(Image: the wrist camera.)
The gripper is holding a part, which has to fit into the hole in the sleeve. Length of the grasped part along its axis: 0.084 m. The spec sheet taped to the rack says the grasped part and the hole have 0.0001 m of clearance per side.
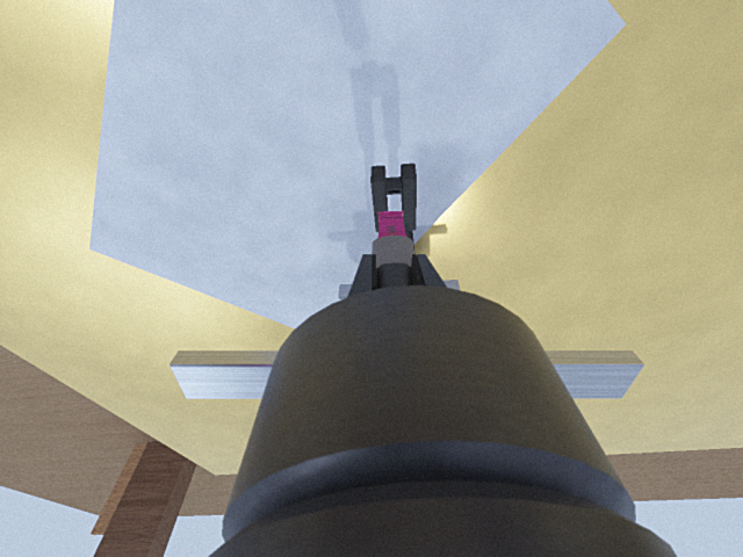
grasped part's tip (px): (390, 212)
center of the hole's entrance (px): (394, 191)
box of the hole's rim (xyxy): [388, 190, 399, 193]
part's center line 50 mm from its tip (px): (392, 254)
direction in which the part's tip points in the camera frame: [0.03, -0.56, 0.83]
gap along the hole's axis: 16.6 mm
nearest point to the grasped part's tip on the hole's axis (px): (394, 201)
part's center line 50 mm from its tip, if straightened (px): (391, 254)
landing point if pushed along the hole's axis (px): (390, 201)
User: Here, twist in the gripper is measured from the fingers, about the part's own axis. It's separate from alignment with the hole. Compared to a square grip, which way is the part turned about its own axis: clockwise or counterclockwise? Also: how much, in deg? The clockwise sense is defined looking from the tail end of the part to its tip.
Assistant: counterclockwise, 4 degrees
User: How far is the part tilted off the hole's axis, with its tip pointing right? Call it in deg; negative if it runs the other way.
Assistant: -1
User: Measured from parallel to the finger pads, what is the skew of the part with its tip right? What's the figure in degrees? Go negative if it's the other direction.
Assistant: 1
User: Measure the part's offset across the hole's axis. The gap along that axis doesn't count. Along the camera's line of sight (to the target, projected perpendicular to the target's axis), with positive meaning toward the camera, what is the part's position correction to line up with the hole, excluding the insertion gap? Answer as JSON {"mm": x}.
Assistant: {"mm": 6.5}
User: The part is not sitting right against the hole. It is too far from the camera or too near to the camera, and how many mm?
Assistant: Too far from the camera, by 6.5 mm.
